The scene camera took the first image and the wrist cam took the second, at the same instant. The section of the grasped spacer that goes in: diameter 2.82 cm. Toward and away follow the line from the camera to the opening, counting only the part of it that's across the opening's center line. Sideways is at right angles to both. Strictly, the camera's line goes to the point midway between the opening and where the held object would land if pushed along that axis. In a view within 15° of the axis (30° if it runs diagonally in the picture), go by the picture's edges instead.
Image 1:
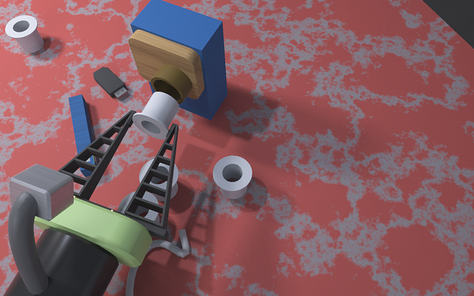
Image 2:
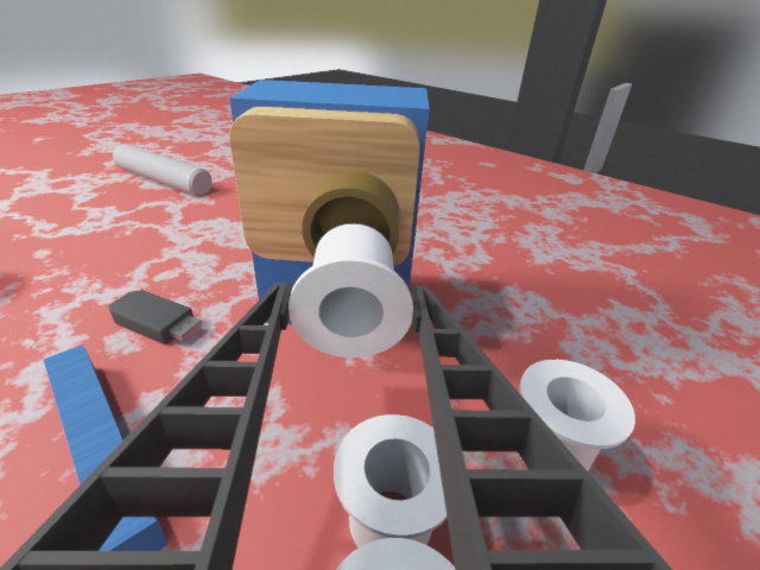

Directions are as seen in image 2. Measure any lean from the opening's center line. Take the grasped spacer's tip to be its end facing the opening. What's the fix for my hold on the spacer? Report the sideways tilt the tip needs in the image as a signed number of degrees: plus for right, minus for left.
5°

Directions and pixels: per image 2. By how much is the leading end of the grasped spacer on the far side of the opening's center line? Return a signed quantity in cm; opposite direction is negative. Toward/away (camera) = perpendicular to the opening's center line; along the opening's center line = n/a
+0.5

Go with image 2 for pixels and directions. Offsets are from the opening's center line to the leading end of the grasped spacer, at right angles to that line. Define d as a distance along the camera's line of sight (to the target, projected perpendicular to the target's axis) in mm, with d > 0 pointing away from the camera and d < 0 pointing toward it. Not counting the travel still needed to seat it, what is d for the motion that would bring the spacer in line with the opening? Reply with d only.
-5

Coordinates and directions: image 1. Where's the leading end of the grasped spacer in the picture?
(166, 101)

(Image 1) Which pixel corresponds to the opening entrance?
(167, 91)

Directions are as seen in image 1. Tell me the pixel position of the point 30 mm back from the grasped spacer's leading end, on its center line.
(151, 125)

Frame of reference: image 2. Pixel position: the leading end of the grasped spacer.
(354, 258)

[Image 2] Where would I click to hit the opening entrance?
(350, 234)

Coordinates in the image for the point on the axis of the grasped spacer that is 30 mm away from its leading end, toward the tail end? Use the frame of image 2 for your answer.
(351, 309)

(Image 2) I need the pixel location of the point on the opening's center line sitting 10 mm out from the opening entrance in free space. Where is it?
(346, 247)

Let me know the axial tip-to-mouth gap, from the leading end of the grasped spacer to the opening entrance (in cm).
0.8 cm

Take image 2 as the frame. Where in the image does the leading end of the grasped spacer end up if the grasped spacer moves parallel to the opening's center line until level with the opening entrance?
(356, 247)

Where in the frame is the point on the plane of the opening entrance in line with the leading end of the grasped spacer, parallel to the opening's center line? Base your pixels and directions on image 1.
(170, 95)
